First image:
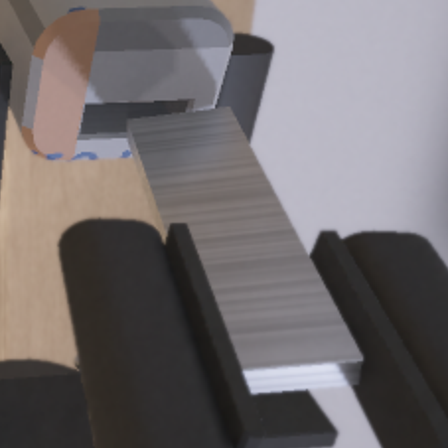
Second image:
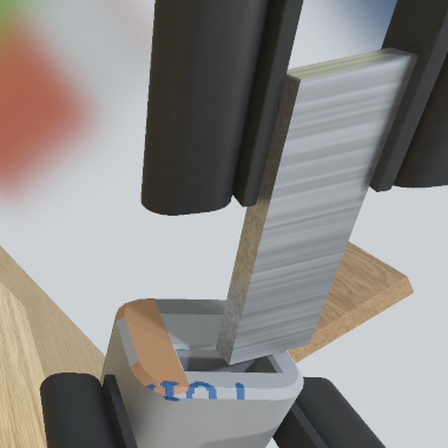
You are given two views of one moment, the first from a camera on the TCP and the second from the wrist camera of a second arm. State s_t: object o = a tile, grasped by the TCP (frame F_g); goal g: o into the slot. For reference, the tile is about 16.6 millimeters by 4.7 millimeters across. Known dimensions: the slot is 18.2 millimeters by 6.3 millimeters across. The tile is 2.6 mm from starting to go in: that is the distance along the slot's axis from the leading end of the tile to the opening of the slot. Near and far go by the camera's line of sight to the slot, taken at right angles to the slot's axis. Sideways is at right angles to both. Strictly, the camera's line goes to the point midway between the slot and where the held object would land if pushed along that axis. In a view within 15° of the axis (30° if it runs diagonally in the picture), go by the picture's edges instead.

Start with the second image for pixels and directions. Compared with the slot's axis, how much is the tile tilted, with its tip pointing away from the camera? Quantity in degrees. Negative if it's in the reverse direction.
5
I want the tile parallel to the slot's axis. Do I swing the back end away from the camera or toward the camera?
away
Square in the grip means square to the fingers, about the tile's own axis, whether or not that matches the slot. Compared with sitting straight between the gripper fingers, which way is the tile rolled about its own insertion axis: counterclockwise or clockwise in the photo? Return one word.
counterclockwise
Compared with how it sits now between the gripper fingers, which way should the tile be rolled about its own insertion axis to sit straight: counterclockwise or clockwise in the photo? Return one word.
clockwise
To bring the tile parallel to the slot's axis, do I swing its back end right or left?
right
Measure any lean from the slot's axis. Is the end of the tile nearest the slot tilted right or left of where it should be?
right
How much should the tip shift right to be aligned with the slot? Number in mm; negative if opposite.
-4.8
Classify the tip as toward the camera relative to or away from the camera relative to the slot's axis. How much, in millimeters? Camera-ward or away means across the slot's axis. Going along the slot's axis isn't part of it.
away, 4.1 mm
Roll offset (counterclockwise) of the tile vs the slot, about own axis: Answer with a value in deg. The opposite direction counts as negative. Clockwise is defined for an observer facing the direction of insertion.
12
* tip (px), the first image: (177, 123)
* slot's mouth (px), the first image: (135, 119)
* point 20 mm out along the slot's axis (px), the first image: (182, 194)
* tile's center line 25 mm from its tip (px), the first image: (220, 223)
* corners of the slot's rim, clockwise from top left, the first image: (86, 106), (190, 101), (182, 132), (80, 136)
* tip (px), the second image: (261, 347)
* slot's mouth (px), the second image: (226, 358)
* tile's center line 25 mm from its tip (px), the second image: (293, 239)
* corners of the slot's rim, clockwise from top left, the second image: (176, 346), (265, 348), (278, 370), (185, 368)
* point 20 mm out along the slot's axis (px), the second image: (263, 276)
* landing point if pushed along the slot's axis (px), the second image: (256, 357)
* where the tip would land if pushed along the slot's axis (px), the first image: (171, 115)
